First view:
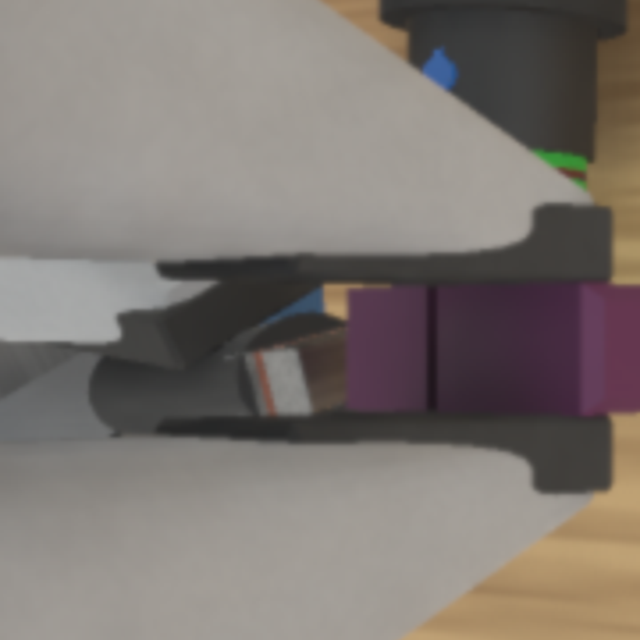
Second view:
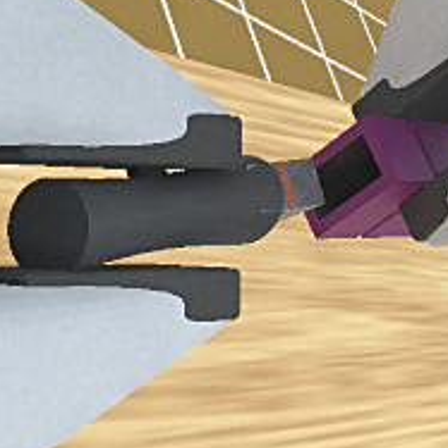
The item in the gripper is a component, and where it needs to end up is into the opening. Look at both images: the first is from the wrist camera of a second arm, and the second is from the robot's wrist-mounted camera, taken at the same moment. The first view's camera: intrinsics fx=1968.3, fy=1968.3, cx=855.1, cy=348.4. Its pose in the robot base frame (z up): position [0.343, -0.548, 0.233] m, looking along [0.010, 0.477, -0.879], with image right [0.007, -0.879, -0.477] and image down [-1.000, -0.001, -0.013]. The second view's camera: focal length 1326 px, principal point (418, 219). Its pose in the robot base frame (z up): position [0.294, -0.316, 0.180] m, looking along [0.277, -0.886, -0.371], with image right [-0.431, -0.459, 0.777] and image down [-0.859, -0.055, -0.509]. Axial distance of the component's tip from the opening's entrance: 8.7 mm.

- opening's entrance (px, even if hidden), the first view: (417, 348)
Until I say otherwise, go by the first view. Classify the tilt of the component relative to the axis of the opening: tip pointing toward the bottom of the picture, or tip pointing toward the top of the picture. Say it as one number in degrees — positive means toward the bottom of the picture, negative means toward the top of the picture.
-3
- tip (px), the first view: (356, 366)
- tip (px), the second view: (289, 193)
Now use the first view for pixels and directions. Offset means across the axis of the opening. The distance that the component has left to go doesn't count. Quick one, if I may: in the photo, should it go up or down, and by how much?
Up, 1 mm
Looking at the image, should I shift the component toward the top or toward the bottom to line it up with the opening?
Shift it toward the top of the image.
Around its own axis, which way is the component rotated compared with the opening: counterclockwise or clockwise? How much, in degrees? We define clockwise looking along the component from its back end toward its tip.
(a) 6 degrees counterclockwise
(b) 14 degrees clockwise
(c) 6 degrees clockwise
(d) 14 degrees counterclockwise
b
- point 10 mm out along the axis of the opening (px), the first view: (328, 348)
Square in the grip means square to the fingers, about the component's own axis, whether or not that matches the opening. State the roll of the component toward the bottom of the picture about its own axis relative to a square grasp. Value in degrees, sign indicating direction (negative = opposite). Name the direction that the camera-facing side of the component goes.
-17
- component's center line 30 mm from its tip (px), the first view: (166, 382)
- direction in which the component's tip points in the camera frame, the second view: [0.61, -0.12, 0.78]
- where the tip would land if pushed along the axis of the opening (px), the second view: (336, 194)
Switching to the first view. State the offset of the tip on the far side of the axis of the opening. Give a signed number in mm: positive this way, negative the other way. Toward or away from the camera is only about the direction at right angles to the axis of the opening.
2
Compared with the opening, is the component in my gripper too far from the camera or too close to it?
It's too far from the camera.
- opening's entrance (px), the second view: (340, 177)
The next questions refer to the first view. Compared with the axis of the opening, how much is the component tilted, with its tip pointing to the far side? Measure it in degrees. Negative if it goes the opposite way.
-8
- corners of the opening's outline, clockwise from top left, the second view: (300, 179), (362, 133), (382, 175), (319, 220)
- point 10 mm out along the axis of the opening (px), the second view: (286, 175)
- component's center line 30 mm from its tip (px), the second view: (67, 226)
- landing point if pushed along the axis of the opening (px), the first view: (433, 366)
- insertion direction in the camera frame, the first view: [0.82, 0.00, -0.57]
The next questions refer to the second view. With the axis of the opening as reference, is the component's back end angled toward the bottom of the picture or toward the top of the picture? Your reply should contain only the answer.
down
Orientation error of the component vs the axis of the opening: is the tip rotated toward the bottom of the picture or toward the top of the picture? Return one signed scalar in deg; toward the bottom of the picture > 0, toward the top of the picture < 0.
-7
